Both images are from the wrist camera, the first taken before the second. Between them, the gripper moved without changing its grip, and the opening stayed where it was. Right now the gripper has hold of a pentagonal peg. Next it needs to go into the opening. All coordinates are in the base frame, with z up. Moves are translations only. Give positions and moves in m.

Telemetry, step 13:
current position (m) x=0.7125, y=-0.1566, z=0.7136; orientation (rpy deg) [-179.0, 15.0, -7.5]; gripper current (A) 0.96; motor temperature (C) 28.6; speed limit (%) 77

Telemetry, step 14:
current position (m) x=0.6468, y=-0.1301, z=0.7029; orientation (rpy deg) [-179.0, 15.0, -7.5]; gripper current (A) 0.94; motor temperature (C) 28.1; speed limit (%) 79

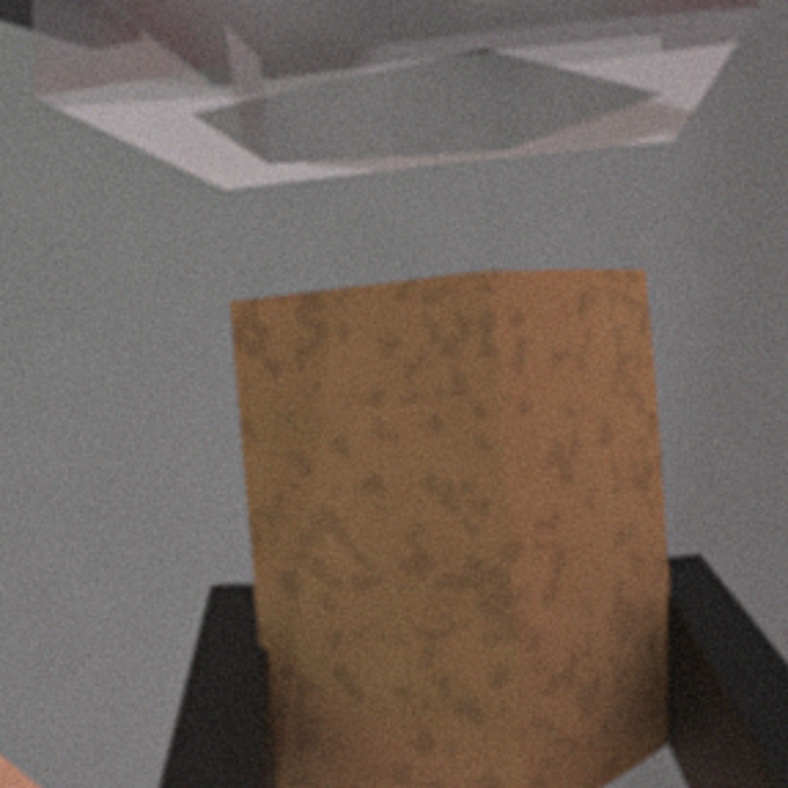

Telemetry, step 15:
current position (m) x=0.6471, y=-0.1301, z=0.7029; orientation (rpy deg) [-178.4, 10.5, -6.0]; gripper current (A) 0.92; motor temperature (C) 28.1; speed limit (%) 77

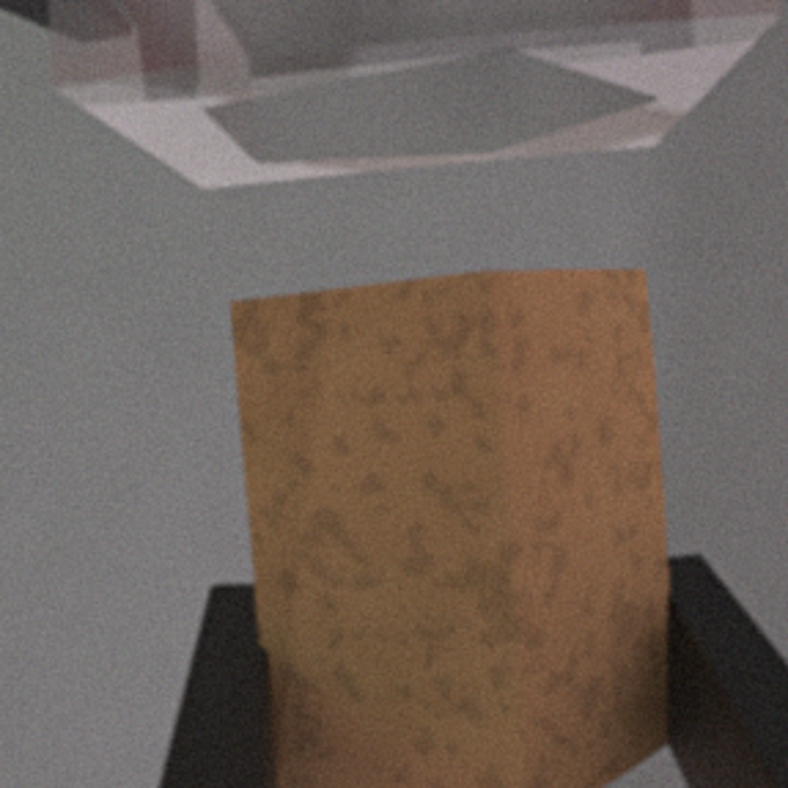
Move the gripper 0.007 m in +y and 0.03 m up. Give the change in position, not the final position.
x=0.0000, y=0.0070, z=0.0300
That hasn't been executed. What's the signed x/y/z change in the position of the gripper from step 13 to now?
x=-0.0654, y=0.0265, z=-0.0107
